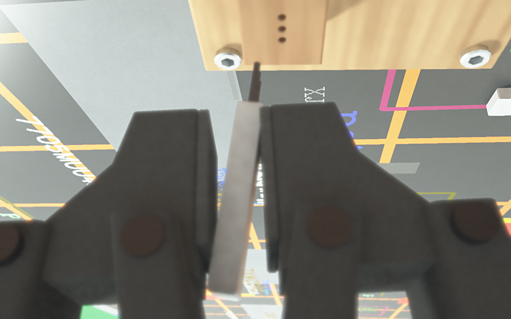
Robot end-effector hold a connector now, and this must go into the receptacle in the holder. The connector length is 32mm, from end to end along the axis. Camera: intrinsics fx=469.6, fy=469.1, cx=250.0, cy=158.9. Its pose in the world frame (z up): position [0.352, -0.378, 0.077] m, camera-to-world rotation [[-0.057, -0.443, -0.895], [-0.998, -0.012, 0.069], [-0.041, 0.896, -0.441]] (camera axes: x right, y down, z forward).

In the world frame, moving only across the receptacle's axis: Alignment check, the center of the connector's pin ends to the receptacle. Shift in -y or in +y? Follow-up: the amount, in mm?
3.5 mm -y

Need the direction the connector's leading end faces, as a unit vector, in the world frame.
[0.09, -0.10, -0.99]

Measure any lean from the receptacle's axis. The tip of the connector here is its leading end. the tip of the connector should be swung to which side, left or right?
left

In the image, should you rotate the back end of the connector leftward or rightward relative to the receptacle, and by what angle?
Rightward, 5°

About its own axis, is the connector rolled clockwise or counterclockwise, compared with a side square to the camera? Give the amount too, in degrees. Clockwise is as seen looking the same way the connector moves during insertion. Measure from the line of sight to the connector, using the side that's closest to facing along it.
6° counterclockwise

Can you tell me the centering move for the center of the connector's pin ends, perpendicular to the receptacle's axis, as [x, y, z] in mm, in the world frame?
[0.0, -3.5, 0.0]

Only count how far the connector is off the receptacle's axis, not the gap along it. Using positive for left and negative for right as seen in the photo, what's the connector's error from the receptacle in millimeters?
+3.5 mm

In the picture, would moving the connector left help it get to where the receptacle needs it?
No

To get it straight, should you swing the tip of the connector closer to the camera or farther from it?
farther

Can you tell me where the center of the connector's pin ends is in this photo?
[257, 72]

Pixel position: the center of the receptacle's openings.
[282, 29]

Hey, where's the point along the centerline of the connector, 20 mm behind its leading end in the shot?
[238, 201]

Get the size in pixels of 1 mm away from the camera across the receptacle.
4.4

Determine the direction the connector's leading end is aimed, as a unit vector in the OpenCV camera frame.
[0.13, -0.93, 0.35]

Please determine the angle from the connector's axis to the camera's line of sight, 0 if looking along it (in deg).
59

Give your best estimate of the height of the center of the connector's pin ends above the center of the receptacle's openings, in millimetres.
8.3

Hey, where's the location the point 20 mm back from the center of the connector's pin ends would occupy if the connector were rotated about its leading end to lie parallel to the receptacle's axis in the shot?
[252, 198]

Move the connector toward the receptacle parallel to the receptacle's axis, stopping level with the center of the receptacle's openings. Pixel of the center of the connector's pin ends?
[259, 29]

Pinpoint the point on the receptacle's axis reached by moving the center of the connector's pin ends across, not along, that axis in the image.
[281, 72]

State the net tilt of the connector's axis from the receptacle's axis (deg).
7
